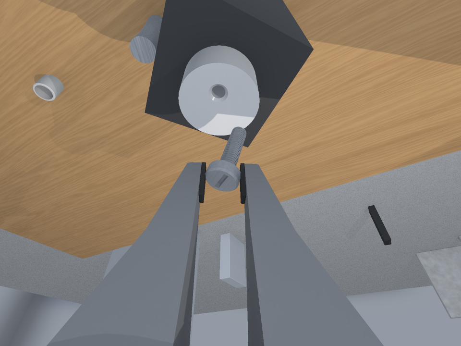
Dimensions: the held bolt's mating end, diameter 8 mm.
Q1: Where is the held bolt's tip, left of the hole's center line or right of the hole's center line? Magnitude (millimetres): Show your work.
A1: Tip at x=239, y=132, hole at x=218, y=93
Gap along the axis ≈ 30.6 mm
Pushed straight in, it lands at x=237, y=101
Its miss has a component of 19.5 px right
Scale that way ≈ 1.65 px/mm
Offset = 19.5 / 1.65 = 11.8 mm
So: Right, 11.8 mm

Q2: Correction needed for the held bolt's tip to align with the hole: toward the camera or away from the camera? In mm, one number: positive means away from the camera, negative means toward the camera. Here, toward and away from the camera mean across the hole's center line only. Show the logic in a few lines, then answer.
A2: Tip at x=239, y=132, hole at x=218, y=93
Gap along the axis ≈ 30.6 mm
Pushed straight in, it lands at x=237, y=101
Its miss has a component of 7.5 px away from the camera
Scale that way ≈ 1.51 px/mm
Offset = 7.5 / 1.51 = 5.0 mm
So: -5.0

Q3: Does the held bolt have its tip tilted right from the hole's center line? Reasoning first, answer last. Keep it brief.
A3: Tip at x=239, y=132
30 mm back along its center line: x=224, y=173
If it were straight, that would be at x=241, y=175
The difference has a component of 17.5 px left
At about 2.28 px/mm, that's 17.5 / 2.28 = 7.7 mm
Its tail end leans asin(7.7 / 30) = 15° that way, so its tip points right
So: Yes
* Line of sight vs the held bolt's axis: 39°
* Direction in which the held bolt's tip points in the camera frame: [0.25, -0.72, 0.65]
